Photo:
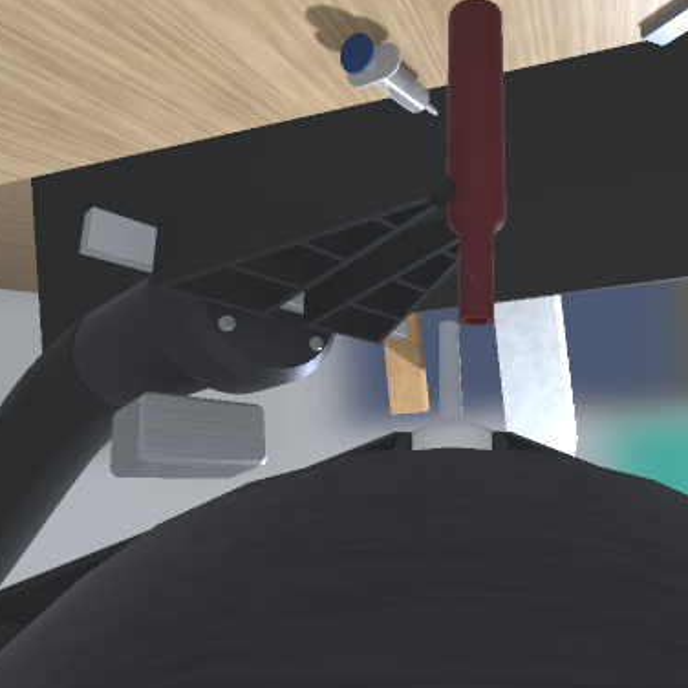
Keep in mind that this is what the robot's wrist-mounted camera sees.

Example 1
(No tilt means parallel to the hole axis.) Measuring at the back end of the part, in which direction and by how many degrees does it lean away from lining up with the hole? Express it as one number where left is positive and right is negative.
-2°
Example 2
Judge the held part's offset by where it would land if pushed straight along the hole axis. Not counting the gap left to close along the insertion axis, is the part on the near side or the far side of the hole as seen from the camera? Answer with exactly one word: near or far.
near
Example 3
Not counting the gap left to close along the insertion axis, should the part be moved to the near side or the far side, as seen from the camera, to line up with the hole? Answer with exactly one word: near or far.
far
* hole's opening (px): (476, 321)
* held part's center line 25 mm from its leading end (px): (451, 437)
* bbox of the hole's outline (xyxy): [464, 317, 488, 324]
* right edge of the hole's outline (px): (488, 321)
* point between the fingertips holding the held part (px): (451, 440)
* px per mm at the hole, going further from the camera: 1.1
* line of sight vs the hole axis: 74°
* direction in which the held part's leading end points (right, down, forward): [-0.03, -0.97, 0.25]
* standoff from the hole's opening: 3.0 mm
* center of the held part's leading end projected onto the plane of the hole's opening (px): (448, 310)
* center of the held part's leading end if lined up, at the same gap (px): (476, 333)
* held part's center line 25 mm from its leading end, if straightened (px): (447, 437)
